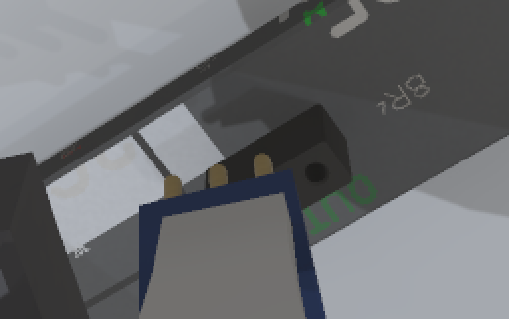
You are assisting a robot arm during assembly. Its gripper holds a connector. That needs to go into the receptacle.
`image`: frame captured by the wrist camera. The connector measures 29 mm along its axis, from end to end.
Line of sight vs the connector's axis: 27°

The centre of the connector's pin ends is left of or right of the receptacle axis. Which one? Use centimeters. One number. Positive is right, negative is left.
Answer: -0.7

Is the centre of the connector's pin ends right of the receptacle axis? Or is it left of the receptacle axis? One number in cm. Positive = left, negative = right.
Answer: 0.7
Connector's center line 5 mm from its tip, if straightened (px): (216, 194)
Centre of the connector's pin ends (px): (217, 172)

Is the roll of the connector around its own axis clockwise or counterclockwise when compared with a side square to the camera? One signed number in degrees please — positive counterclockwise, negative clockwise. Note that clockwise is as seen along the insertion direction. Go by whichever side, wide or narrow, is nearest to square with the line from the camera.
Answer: 8

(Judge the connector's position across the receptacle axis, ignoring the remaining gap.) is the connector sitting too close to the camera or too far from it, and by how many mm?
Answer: too close to the camera, 4 mm

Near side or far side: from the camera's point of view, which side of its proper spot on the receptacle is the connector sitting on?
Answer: Near side
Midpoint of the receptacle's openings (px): (277, 196)

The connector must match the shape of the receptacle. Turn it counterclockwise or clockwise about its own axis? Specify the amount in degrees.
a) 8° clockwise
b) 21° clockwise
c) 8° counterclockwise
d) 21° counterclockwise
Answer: d

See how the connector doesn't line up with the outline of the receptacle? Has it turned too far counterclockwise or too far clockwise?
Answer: clockwise

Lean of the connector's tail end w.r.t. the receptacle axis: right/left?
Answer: Right
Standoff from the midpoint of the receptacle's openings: 0.2 cm
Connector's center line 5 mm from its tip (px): (219, 193)
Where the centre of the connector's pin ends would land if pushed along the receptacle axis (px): (217, 165)
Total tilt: 4°
